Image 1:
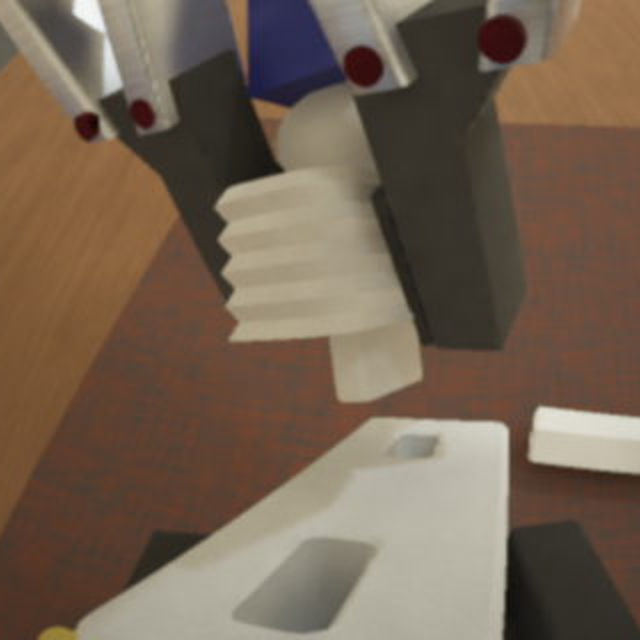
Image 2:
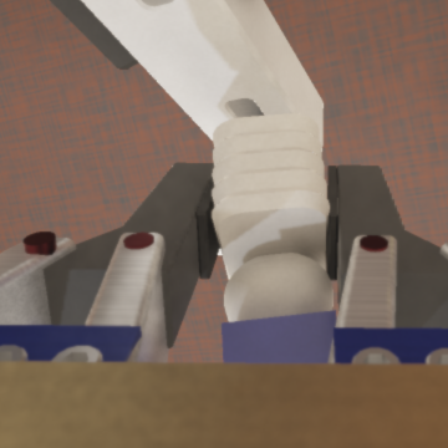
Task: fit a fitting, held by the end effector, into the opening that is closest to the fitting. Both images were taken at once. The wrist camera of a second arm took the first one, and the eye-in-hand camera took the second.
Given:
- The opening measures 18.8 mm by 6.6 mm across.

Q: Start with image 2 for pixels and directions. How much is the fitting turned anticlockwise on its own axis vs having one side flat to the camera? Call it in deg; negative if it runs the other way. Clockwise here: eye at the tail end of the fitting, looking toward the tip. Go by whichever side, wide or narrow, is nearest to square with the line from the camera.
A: 1
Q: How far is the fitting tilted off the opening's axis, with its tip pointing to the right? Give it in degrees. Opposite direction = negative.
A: -6
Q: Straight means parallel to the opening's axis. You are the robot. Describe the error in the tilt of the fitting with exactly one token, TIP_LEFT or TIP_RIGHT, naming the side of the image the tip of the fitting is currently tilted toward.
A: TIP_LEFT
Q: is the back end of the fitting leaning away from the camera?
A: no
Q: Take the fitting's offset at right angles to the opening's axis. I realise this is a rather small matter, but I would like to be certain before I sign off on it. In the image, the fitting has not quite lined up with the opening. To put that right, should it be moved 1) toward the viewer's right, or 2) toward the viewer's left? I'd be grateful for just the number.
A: 2
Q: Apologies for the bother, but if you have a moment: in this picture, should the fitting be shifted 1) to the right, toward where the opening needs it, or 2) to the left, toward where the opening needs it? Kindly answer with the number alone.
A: 2
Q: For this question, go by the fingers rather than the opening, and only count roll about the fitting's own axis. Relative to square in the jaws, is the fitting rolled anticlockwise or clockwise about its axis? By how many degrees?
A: 0°
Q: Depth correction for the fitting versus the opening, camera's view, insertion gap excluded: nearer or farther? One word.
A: farther
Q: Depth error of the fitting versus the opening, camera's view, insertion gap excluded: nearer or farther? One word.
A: nearer
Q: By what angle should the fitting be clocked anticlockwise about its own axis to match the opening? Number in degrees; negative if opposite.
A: 20
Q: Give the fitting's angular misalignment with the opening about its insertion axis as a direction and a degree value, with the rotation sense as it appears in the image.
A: clockwise 20 deg
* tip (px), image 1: (382, 389)
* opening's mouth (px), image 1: (412, 442)
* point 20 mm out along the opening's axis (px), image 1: (417, 312)
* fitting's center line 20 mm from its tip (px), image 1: (366, 259)
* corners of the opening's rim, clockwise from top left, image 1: (401, 429), (441, 431), (426, 458), (378, 454)
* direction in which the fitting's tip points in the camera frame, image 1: [0.12, 0.97, -0.20]
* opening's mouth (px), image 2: (254, 122)
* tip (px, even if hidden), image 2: (269, 146)
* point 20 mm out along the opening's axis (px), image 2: (247, 197)
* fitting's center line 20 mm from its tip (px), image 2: (274, 221)
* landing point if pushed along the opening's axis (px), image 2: (271, 117)
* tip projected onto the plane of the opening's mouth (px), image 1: (380, 441)
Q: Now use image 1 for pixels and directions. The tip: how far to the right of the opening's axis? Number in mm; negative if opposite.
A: -4.8
